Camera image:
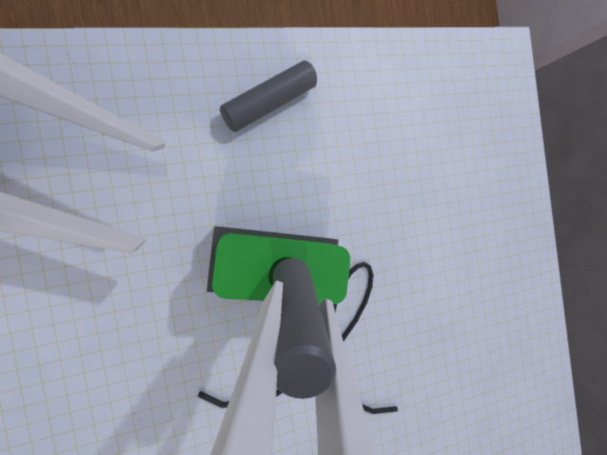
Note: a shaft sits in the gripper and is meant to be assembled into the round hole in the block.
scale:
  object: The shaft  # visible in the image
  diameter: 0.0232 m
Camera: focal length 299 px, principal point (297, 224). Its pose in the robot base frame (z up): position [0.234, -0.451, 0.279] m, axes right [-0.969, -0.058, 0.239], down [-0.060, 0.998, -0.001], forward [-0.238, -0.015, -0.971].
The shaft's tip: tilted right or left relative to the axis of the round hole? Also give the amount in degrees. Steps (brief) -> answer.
Tip at (291, 274)
50 mm back along its center line: (297, 320)
If it were straight, that would be at (315, 291)
The difference has a component of 16.5 px left
At about 2.08 px/mm, that's 16.5 / 2.08 = 7.9 mm
Its back end leans asin(7.9 / 50) = 9° that way, so its tip points right
Final answer: Right, 9°

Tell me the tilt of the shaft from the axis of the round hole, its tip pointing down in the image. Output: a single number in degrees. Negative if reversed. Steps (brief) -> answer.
Tip at (291, 274)
50 mm back along its center line: (297, 320)
If it were straight, that would be at (315, 291)
The difference has a component of 28.9 px down in the image
At about 2.16 px/mm, that's 28.9 / 2.16 = 13.4 mm
Its back end leans asin(13.4 / 50) = 16° that way, so its tip points up in the image
Final answer: -16

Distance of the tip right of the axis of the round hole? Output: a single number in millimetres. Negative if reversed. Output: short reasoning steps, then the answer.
Tip at (291, 274), round hole at (286, 275)
Gap along the axis ≈ 9.6 mm
Pushed straight in, it lands at (288, 271)
Its miss has a component of 1.8 px right
Scale that way ≈ 1.49 px/mm
Offset = 1.8 / 1.49 = 1.2 mm
Final answer: 1.2

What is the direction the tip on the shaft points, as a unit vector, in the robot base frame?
[-0.14, -0.28, -0.95]

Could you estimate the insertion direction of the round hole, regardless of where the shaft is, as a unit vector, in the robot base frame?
[0.00, 0.00, -1.00]

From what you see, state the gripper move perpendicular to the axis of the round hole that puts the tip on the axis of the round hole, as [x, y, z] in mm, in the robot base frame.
[1.1, 2.5, 0.0]

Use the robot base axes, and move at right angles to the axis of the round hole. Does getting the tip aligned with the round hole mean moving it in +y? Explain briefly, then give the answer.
Move right ≈ -1.2 mm, along [-1.00, -0.06, 0.00]
Move down in the image ≈ 2.5 mm, along [-0.06, 1.00, 0.00]
y: -1.2 × -0.06 + 2.5 × 1.0 = 2.6 mm
Final answer: Yes
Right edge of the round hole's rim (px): (304, 274)
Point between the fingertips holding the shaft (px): (297, 299)
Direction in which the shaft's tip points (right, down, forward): [-0.07, -0.27, 0.96]
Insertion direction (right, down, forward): [-0.24, 0.00, 0.97]
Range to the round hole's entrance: 19.9 cm
